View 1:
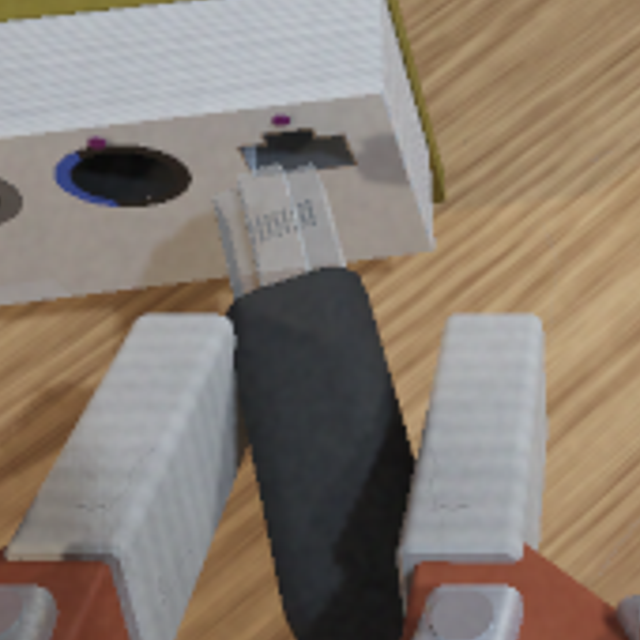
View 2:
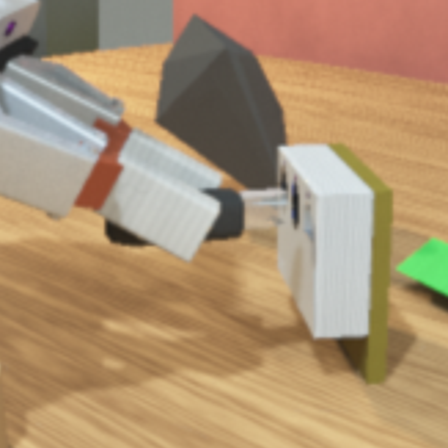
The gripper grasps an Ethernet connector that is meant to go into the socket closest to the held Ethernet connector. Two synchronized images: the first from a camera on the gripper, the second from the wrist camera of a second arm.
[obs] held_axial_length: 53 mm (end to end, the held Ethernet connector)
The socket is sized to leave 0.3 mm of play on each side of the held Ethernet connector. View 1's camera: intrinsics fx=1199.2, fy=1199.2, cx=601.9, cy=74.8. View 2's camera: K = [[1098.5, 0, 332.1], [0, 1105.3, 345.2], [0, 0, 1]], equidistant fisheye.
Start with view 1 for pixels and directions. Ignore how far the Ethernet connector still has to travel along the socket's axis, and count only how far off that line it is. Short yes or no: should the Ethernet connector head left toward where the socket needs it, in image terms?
No
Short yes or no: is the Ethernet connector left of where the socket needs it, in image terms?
Yes
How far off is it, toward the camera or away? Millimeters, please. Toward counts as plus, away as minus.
+3 mm
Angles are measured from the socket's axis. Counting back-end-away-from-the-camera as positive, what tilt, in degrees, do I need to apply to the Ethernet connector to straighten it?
5 degrees
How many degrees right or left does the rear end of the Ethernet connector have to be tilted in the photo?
12° left.
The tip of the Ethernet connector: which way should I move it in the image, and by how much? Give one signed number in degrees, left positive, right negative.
-12°
